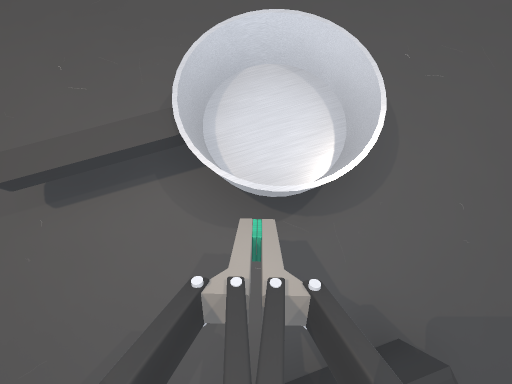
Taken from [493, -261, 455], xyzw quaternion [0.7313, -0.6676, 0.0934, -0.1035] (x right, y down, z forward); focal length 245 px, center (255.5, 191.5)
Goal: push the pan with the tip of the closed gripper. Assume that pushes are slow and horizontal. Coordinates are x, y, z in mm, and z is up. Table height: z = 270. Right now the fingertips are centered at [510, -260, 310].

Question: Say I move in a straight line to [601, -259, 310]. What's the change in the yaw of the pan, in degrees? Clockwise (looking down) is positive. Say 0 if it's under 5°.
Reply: 0

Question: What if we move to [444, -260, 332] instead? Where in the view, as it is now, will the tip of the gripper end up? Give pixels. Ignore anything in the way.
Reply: [243, 378]

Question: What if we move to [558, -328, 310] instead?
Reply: [369, 165]

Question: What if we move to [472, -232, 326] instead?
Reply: [193, 299]

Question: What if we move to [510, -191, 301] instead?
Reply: [148, 222]

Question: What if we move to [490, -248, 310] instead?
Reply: [233, 264]

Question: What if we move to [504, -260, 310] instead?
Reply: [256, 241]
